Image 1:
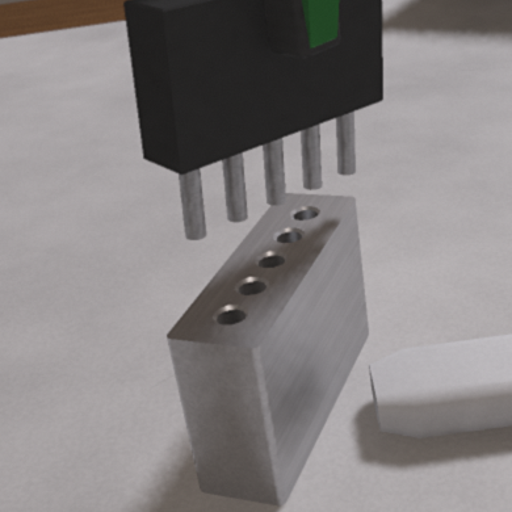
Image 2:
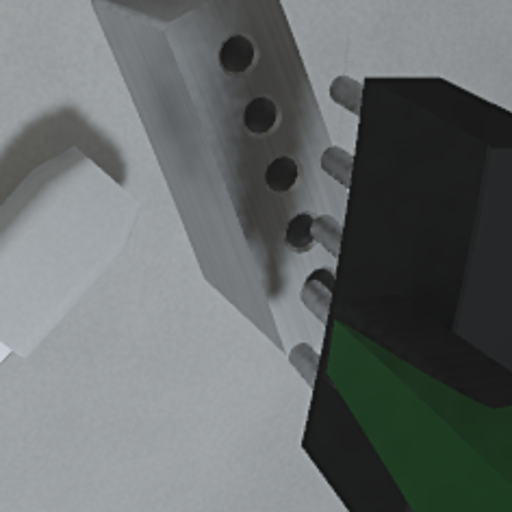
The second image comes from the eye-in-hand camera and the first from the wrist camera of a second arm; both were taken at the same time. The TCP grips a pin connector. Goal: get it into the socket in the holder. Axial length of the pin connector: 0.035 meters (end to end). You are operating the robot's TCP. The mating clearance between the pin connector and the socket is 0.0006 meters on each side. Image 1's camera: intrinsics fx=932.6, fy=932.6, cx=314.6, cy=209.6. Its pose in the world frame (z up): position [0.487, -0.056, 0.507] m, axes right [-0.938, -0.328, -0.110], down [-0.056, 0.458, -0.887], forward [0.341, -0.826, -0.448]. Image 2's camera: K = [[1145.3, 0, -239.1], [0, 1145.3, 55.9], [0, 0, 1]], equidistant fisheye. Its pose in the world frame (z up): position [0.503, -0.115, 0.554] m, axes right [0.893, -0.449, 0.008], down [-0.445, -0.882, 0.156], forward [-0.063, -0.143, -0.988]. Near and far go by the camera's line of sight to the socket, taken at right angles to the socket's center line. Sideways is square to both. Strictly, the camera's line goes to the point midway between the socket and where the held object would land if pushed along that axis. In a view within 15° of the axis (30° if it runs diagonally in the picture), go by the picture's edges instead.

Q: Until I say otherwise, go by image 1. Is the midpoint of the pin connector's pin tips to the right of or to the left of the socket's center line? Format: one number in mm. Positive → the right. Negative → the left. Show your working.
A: Leading end at (276, 201), socket at (271, 259)
Gap along the axis ≈ 8.2 mm
Pushed straight in, it lands at (282, 246)
Its miss has a component of 13.5 px to the right
Scale that way ≈ 6.21 px/mm
Offset = 13.5 / 6.21 = 2.2 mm
=> +2.2
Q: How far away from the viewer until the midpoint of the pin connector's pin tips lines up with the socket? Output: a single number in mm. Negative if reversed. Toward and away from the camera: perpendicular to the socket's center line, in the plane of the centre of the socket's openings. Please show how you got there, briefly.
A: Image 1: leading end at (276, 201), socket at (271, 259)
Image 2: leading end at (322, 227), socket at (283, 175)
Let g be the gap along the axis, d the offset away from image 1's camera, and s the offset to the right in image 1
s ≈ 2.2 mm
In image 1 it looks 9.0 mm out along the axis: 0.87 g + 0.49 d = 9.0
In image 2 it looks 7.0 mm out along the axis: 0.51 g + 0.85 d - 0.15 s = 7.0
Solving: g = 8.3 mm, d = 3.7 mm
=> -3.7
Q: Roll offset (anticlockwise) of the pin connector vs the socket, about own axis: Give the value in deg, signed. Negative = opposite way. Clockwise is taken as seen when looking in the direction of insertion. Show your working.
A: Across its leading end, its midline runs from (188, 239) to (352, 169)
Matched to the socket, that would run from (231, 251) to (313, 161)
So it's rolled about 27° clockwise
=> -27
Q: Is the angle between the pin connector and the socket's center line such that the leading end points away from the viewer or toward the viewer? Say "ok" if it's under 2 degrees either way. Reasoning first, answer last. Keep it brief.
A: Leading end at (276, 201)
30 mm back along its center line: (264, 14)
If it were straight, that would be at (249, 16)
The difference has a component of 1.2 px away from the viewer
At about 1.77 px/mm, that's 1.2 / 1.77 = 0.7 mm
Its back end leans asin(0.7 / 30) = 1° that way, so its leading end points toward the viewer
=> ok
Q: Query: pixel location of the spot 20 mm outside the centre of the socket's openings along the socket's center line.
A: (253, 144)
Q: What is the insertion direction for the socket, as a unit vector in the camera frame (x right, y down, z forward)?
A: [0.11, 0.89, 0.45]
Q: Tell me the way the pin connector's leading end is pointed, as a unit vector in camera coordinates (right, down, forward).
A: [0.04, 0.90, 0.42]
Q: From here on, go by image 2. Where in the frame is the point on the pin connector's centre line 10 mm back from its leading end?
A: (361, 261)
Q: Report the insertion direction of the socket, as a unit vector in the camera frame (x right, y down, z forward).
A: [-0.01, -0.16, 0.99]
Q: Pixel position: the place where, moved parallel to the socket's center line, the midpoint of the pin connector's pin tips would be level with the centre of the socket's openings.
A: (291, 207)
